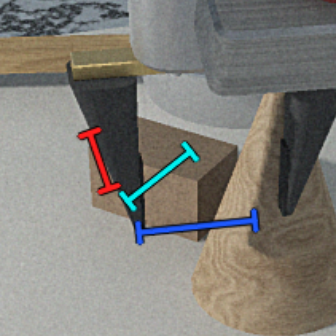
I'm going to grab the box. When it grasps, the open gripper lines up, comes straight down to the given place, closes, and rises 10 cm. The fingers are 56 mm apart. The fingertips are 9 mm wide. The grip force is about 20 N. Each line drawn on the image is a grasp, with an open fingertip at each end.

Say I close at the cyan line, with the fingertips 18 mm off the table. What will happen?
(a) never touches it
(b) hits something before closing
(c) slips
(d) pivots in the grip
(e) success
e
